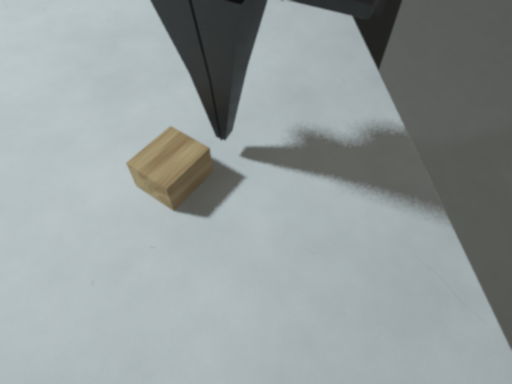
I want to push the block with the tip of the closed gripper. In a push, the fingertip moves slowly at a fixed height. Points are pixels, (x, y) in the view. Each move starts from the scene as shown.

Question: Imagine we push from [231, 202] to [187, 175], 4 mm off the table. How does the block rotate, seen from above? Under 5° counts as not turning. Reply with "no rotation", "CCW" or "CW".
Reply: CCW

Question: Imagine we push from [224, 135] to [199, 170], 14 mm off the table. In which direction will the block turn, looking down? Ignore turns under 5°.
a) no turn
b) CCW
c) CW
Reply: c

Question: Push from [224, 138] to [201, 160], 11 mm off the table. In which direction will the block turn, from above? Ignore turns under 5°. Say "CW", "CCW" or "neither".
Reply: CW
